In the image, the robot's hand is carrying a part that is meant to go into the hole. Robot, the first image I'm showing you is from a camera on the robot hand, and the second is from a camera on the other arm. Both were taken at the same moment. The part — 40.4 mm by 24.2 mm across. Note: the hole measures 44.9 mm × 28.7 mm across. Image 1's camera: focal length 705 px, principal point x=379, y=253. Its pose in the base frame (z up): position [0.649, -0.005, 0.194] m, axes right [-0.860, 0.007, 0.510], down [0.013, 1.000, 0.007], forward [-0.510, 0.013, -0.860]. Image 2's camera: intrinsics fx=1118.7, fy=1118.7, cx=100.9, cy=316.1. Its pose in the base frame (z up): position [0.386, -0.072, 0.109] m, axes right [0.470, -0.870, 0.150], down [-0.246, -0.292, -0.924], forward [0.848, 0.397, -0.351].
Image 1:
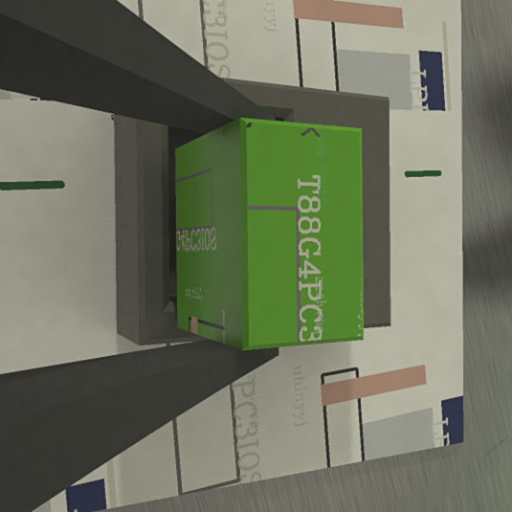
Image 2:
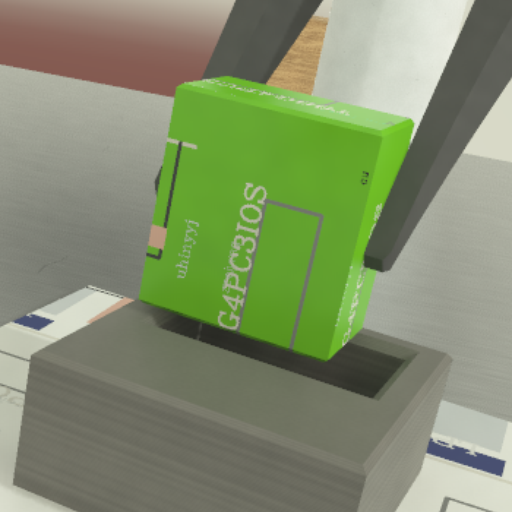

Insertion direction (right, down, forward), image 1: [-0.51, -0.01, 0.86]
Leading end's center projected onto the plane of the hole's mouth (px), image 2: x=249, y=323
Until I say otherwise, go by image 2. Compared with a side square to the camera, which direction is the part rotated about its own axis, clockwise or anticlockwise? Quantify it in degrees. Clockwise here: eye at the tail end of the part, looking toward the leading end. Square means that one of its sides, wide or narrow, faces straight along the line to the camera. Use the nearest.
Clockwise, 17.1 deg
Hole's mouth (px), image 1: x=231, y=205
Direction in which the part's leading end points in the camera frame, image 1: [-0.51, 0.00, 0.86]
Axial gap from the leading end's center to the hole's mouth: 1.2 mm
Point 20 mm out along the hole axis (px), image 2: x=303, y=242
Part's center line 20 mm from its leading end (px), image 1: x=257, y=236
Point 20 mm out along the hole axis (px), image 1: x=262, y=200
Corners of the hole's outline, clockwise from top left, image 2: x=152, y=321, x=208, y=289, x=408, y=351, x=370, y=393
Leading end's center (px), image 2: x=250, y=317
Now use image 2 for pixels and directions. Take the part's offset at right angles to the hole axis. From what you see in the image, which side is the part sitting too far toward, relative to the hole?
The left
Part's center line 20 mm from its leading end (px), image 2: x=270, y=225
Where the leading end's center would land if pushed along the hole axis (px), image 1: x=225, y=238
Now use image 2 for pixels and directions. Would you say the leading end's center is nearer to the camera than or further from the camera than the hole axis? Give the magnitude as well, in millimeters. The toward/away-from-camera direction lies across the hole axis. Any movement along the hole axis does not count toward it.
Further, 3.8 mm
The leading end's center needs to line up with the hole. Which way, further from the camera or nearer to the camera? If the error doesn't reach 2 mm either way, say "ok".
Nearer
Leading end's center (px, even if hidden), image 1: x=226, y=238
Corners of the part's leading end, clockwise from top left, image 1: x=178, y=153, x=270, y=158, x=272, y=317, x=180, y=323
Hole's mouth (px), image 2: x=282, y=336
